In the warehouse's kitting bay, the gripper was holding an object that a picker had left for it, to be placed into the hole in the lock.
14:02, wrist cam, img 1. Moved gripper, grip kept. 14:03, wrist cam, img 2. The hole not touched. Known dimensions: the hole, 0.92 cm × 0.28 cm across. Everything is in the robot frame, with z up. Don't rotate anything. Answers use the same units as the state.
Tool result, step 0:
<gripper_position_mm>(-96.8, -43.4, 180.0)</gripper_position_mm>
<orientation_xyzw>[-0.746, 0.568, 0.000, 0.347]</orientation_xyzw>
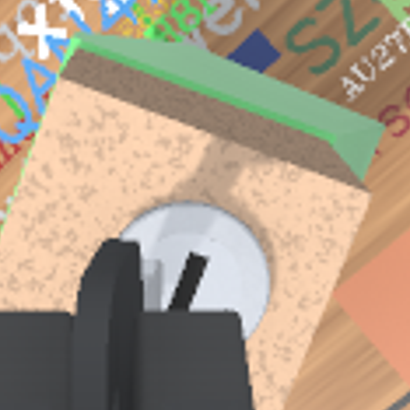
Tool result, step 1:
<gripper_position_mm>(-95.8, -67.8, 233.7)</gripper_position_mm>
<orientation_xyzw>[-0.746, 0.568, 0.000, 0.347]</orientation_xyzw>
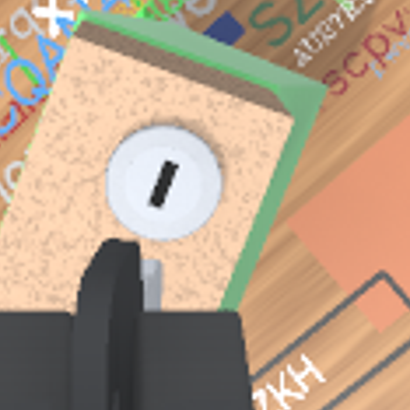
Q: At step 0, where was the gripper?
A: (-96.8, -43.4, 180.0)

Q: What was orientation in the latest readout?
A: [-0.746, 0.568, 0.000, 0.347]

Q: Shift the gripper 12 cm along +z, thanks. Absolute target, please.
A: (-95.8, -67.8, 353.7)
